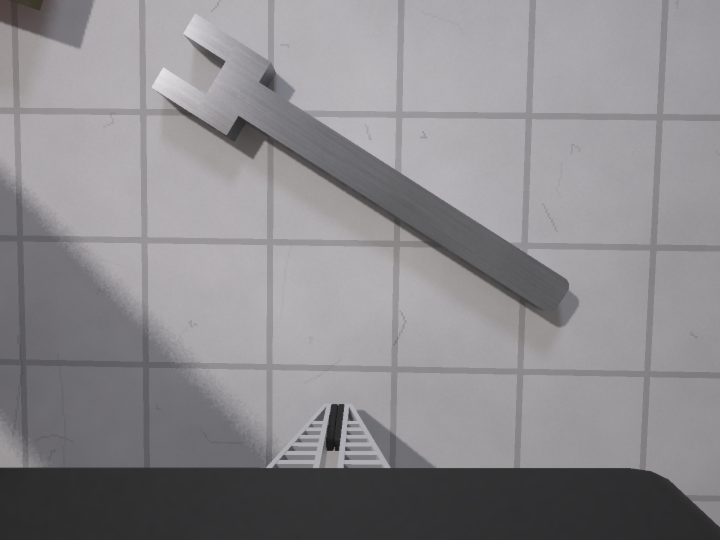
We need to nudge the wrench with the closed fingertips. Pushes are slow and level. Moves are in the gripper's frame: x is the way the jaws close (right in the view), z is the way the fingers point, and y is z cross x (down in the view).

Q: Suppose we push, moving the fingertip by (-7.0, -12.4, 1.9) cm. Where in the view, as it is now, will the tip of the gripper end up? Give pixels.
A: (133, 54)

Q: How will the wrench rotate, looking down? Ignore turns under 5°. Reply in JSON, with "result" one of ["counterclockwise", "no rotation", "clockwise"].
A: {"result": "no rotation"}
